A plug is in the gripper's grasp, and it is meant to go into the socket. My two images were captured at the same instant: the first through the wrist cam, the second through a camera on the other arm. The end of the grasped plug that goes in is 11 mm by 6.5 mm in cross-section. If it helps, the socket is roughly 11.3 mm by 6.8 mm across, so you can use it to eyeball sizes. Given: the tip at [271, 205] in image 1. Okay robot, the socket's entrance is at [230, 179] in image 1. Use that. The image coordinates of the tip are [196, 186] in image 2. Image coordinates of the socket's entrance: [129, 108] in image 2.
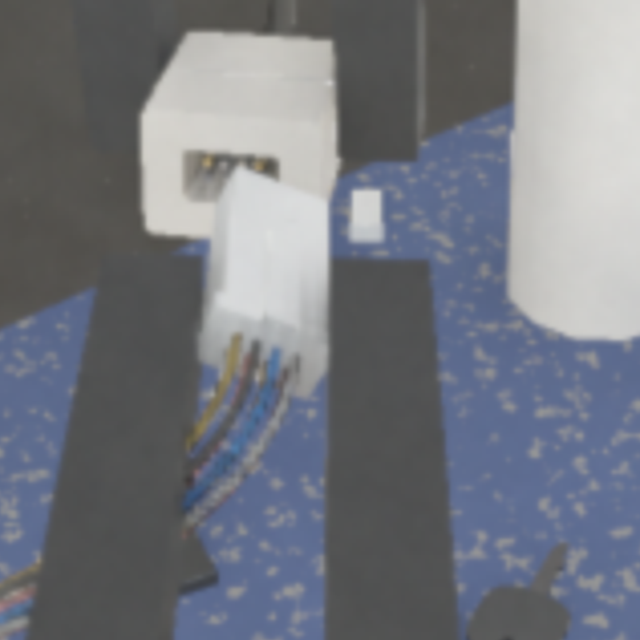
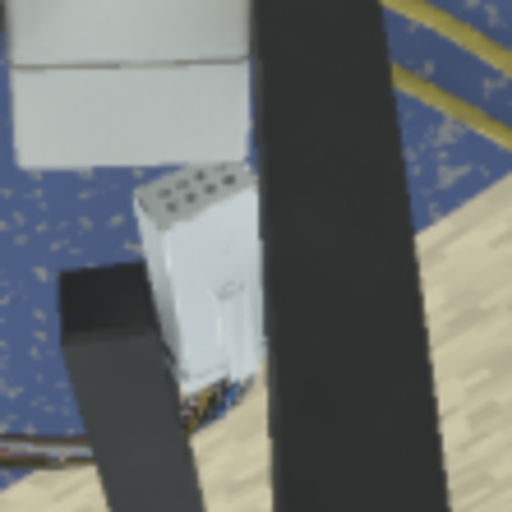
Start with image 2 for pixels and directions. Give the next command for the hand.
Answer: Swing the plug's rear end 7° left and 5° towards the camera, pivoting on its tip. Twist it 24° counterclockwise, as seen from its rear end. Shift the plug 6.2 mm left and 1.6 mm away from the camera. Then guide it straight in.
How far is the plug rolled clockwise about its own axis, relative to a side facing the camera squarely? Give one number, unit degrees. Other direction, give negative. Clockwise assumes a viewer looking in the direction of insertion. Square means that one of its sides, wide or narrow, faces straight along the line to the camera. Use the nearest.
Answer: 21
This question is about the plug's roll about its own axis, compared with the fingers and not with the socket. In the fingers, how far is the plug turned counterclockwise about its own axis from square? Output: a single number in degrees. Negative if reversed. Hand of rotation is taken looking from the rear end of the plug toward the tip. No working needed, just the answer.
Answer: -24
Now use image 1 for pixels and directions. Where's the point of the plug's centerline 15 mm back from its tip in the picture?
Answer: [266, 288]
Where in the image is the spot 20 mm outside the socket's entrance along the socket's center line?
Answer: [194, 270]
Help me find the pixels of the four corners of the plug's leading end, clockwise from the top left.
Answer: [236, 164], [330, 201], [304, 245], [213, 210]
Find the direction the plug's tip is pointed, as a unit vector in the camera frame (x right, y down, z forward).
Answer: [0.03, -0.62, 0.78]
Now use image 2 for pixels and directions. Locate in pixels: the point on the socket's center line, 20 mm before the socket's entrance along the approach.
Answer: [133, 262]
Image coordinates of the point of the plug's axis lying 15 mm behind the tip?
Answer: [213, 287]
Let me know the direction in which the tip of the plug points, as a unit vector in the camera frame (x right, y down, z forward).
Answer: [-0.13, -0.78, -0.61]
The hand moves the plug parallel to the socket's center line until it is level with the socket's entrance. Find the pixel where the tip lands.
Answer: [196, 118]
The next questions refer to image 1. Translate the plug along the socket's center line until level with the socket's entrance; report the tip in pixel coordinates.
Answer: [283, 169]
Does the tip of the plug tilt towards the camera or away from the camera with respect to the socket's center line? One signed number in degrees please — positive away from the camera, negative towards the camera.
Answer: -2
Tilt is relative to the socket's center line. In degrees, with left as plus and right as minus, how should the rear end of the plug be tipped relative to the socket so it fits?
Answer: +8°
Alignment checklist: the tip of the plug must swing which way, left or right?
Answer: right
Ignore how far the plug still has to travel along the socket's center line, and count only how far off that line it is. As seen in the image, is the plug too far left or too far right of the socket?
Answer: Too far right
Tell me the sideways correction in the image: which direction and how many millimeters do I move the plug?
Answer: Left, 5.3 mm
